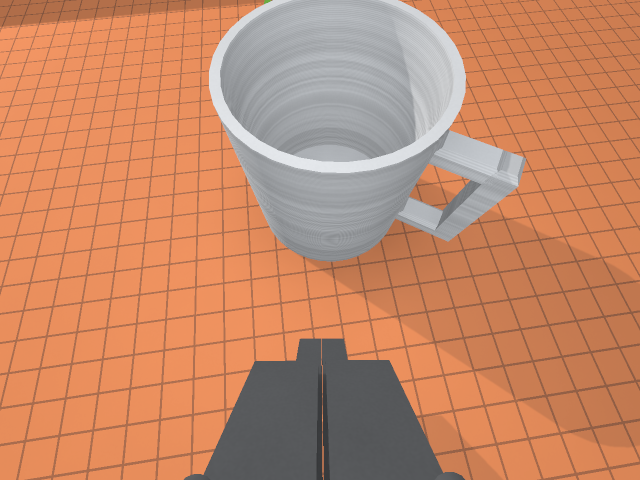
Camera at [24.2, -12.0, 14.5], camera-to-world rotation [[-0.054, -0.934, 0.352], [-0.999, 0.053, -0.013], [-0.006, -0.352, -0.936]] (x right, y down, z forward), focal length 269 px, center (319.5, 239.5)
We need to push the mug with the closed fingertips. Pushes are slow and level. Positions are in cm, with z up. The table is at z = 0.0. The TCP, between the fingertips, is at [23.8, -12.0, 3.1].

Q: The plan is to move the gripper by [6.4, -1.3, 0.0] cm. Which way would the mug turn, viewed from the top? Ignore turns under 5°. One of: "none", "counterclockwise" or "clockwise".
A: none

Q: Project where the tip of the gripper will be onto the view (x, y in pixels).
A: [342, 205]

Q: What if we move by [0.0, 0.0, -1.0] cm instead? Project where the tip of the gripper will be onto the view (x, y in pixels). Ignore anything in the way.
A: [321, 351]
